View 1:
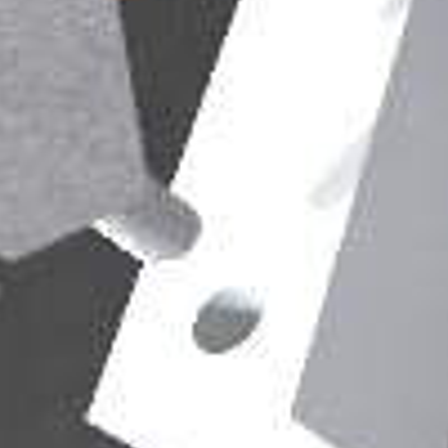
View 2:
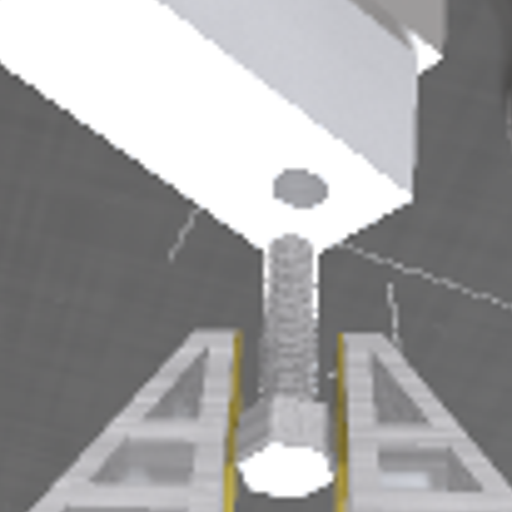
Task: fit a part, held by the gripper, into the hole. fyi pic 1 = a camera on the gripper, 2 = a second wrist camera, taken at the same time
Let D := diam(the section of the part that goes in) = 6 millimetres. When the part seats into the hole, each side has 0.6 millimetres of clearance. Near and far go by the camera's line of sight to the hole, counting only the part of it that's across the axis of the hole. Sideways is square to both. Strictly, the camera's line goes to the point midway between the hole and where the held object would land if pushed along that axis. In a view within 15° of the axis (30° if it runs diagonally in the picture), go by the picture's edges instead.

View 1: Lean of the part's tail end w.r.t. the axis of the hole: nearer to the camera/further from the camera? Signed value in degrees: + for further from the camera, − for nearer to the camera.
-5
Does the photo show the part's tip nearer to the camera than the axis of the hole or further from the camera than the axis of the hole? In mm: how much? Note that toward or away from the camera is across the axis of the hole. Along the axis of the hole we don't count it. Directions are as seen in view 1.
nearer, 0.7 mm
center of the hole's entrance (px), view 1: [228, 318]
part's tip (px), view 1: [171, 236]
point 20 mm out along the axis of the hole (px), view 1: [59, 190]
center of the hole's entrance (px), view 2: [299, 189]
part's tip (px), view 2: [291, 248]
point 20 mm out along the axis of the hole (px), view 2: [281, 337]
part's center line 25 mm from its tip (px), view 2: [286, 465]
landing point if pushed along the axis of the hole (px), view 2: [300, 174]
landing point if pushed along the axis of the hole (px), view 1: [251, 300]
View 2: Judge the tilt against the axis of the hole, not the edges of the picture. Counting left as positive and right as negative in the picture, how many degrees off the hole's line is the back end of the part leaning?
-5°
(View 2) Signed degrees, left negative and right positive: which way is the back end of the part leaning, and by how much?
+5°
